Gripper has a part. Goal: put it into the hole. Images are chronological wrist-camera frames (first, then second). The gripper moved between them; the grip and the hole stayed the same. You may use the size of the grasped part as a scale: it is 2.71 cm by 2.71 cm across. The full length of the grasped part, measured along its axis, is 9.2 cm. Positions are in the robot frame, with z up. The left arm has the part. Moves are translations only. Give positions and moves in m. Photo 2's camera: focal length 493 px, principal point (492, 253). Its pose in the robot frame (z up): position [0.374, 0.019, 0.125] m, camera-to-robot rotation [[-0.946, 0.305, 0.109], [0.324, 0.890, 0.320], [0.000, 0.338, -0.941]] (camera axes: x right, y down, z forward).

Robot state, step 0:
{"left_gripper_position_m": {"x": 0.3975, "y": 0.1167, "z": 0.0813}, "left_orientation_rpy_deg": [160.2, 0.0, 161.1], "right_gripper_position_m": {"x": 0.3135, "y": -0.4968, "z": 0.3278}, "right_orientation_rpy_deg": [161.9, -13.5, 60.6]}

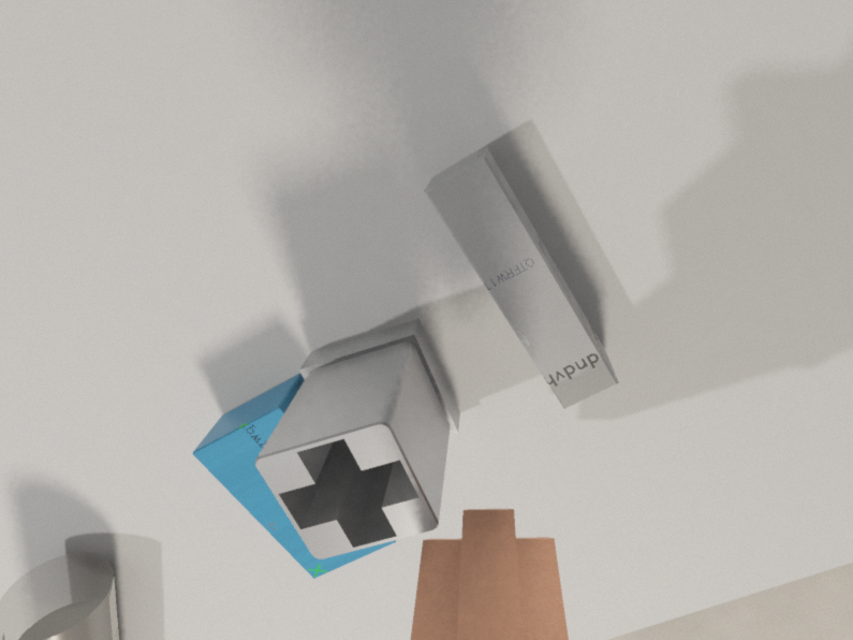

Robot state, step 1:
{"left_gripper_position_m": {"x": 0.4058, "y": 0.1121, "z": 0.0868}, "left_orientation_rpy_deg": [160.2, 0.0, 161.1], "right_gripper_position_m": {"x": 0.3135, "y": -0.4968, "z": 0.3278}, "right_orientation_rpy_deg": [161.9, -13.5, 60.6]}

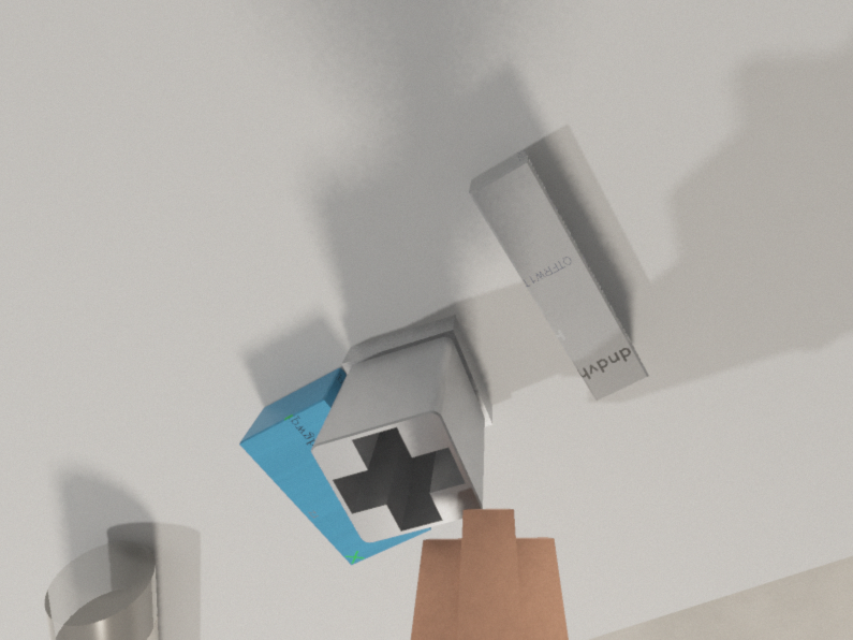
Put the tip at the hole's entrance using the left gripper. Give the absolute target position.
{"x": 0.4208, "y": 0.0952, "z": 0.0792}
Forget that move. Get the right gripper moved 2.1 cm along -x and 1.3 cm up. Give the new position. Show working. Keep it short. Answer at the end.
Now at {"x": 0.3135, "y": -0.4968, "z": 0.3278}
Move by {"x": -0.0210, "y": 0.0000, "z": 0.0130}
x: 0.3135 - 0.0210 = 0.2925
y: -0.4968 + 0.0000 = -0.4968
z: 0.3278 + 0.0130 = 0.3408
=> {"x": 0.2925, "y": -0.4968, "z": 0.3408}
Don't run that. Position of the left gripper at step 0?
{"x": 0.3975, "y": 0.1167, "z": 0.0813}
